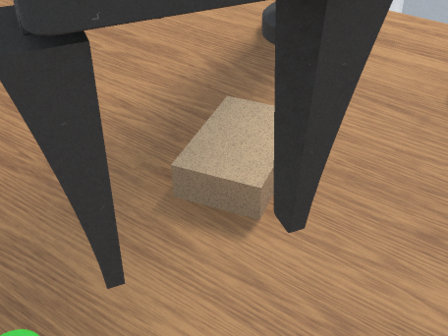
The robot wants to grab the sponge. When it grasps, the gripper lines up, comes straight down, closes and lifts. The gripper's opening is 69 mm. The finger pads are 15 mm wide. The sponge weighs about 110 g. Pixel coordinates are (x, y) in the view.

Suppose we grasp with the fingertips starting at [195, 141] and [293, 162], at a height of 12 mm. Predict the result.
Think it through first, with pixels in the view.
Way in: clear.
The fingers overlap it by 13 mm from their tips.
Width at the pads: 58 mm
Once gripped, the pads press on it head-on.
Weight: about 110 g
Center of mass: [241, 152], 2 mm horizontally from the middle of where it's gripped
The pads can hold that.
Answer: It's held firmly, and lifts cleanly.
